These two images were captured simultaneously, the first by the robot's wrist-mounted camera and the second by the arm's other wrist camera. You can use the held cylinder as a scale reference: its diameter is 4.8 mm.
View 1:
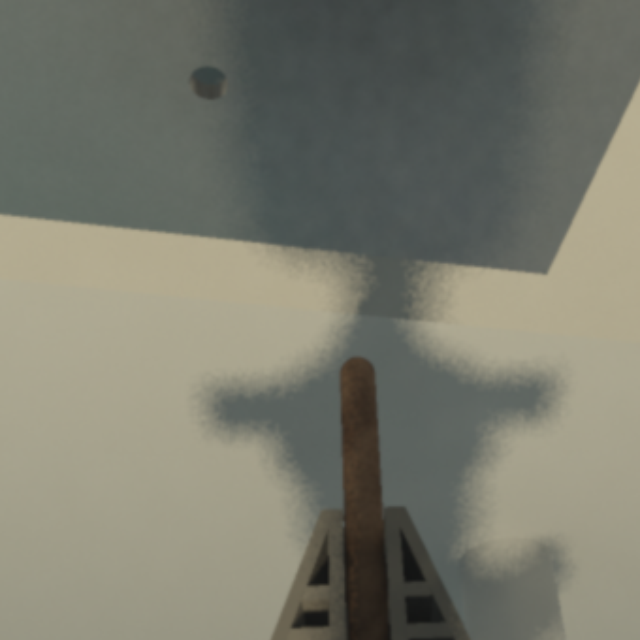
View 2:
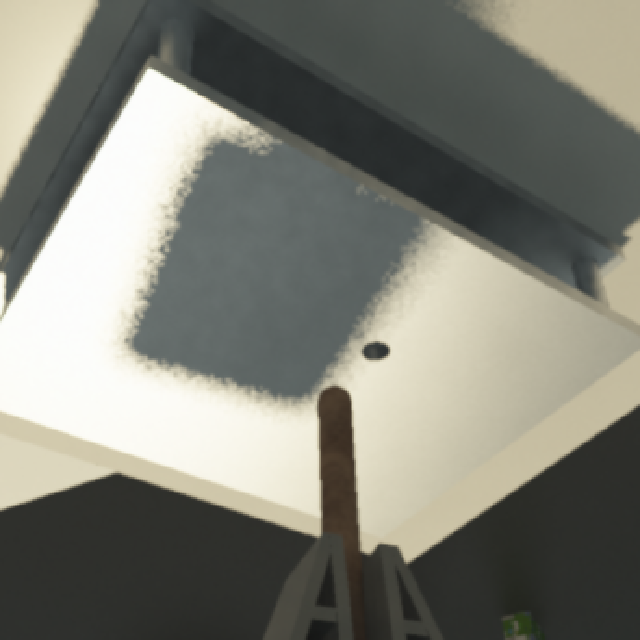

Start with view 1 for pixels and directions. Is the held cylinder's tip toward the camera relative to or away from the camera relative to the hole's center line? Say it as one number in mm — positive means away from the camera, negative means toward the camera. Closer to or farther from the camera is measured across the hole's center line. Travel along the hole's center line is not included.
20.4
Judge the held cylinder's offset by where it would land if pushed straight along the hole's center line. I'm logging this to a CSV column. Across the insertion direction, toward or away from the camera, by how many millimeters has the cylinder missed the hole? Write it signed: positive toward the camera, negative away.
-20.4
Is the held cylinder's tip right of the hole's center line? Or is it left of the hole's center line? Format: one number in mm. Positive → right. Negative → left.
20.6
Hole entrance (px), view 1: (208, 83)
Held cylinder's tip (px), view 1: (356, 360)
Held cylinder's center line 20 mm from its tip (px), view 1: (362, 486)
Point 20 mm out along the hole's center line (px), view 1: (200, 181)
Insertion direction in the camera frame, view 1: [-0.03, -0.81, 0.58]
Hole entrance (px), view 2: (375, 351)
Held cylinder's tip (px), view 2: (334, 389)
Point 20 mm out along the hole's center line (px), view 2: (382, 441)
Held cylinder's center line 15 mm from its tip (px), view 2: (338, 480)
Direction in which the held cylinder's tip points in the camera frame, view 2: [-0.03, -0.81, 0.58]
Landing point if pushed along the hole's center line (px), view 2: (327, 233)
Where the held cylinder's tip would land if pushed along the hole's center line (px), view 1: (350, 202)
